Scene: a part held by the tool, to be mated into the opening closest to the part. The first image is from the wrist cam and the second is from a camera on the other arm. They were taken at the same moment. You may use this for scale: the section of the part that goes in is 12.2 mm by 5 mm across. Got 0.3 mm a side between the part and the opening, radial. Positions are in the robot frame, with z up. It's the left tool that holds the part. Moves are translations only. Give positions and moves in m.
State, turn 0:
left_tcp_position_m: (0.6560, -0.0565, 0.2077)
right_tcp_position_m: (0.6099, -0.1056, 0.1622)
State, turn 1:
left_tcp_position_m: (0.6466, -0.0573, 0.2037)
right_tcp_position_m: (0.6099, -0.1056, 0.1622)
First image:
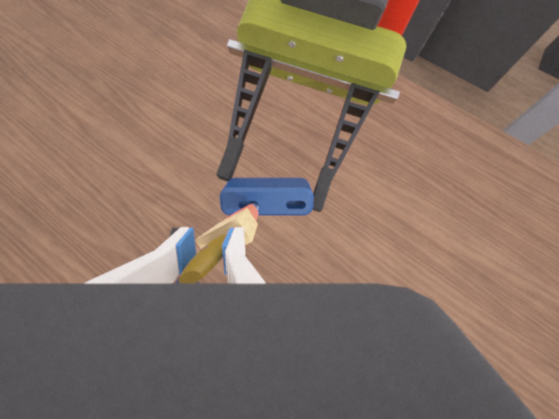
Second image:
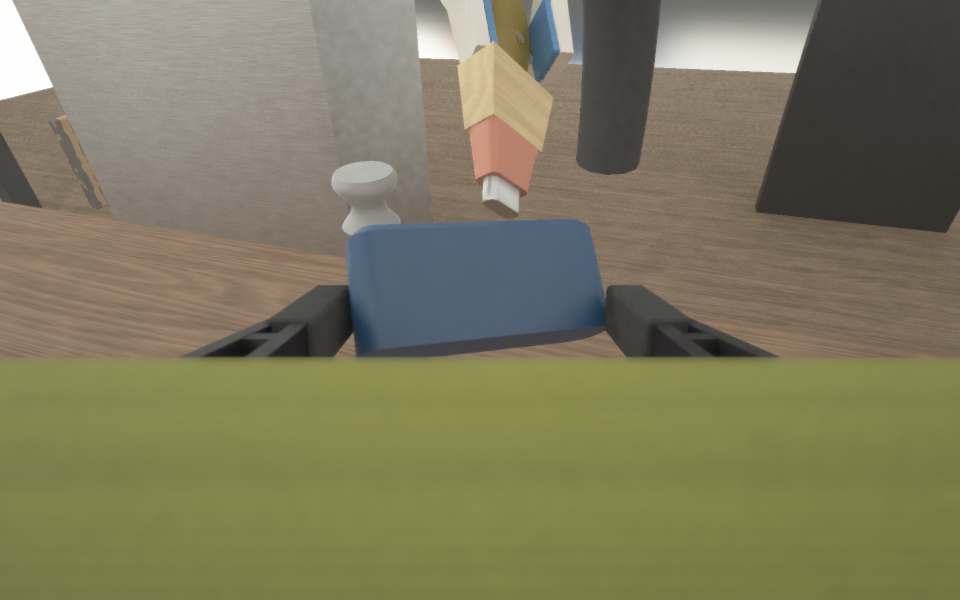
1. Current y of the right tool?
-0.1056 m

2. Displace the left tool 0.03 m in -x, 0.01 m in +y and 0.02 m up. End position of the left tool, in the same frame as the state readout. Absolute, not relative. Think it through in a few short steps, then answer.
Now at (0.6466, -0.0573, 0.2037)
Move by (-0.0300, 0.0100, 0.0200)
x: 0.6466 - 0.0300 = 0.6166
y: -0.0573 + 0.0100 = -0.0473
z: 0.2037 + 0.0200 = 0.2237
=> (0.6166, -0.0473, 0.2237)
